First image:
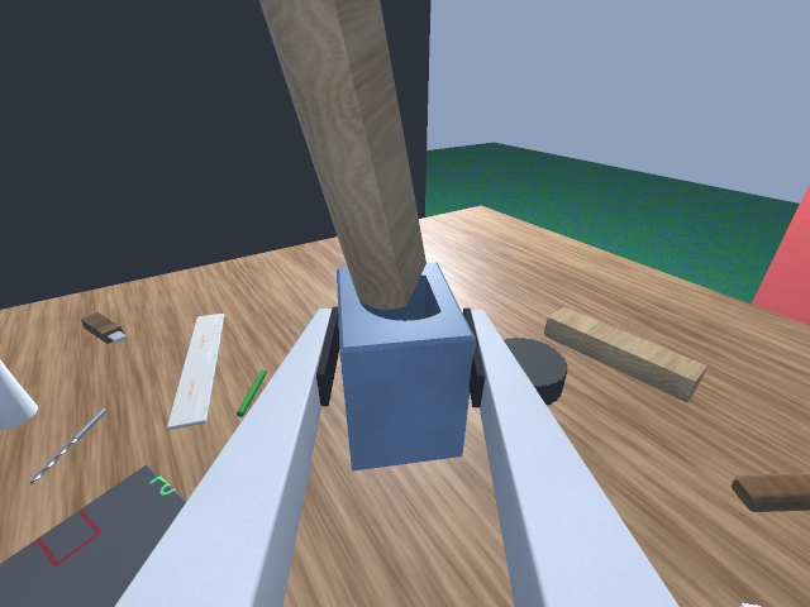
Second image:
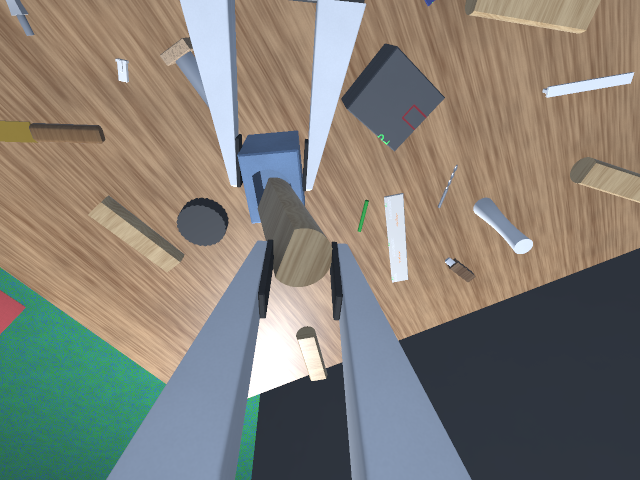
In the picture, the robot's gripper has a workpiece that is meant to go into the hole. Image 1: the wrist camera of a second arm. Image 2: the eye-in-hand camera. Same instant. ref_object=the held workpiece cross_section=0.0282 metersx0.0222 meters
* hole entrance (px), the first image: [405, 294]
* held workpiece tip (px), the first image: [395, 282]
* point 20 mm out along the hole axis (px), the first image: [405, 241]
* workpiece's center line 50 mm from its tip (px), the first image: [360, 139]
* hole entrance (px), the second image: [269, 191]
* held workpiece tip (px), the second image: [273, 197]
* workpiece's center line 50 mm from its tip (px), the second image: [284, 220]
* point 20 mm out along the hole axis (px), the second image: [267, 203]
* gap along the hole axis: 3.6 mm
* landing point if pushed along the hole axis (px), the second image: [274, 195]
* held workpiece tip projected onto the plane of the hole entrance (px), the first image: [395, 290]
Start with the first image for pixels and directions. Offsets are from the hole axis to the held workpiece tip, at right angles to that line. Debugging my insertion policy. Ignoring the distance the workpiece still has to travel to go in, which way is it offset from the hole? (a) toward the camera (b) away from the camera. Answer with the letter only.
b
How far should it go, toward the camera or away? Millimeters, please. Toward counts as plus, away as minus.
+2.6 mm
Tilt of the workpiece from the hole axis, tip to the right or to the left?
right
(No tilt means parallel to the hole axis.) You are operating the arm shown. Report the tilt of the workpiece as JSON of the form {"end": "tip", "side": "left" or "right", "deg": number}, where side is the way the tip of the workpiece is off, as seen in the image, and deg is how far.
{"end": "tip", "side": "right", "deg": 10}
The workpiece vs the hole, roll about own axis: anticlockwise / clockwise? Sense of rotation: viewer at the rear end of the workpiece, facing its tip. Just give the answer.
clockwise
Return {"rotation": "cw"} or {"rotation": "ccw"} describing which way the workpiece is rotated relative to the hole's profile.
{"rotation": "cw"}
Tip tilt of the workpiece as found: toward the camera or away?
As found, the tip is tilted 9° away from the camera.
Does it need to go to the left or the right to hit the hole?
right
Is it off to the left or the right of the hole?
left
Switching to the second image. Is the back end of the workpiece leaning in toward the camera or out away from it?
toward
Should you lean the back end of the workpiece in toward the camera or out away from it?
away
